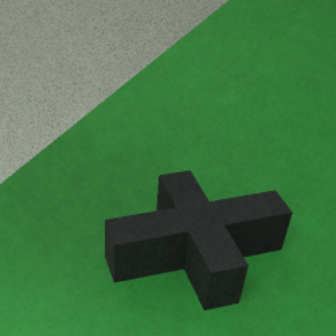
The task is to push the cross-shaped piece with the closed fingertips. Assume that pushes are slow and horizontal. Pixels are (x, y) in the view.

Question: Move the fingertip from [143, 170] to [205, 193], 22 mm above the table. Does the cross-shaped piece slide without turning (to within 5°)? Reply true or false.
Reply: false

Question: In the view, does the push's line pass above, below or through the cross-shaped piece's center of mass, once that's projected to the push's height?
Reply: Above it

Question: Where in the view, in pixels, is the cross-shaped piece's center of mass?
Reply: [196, 235]
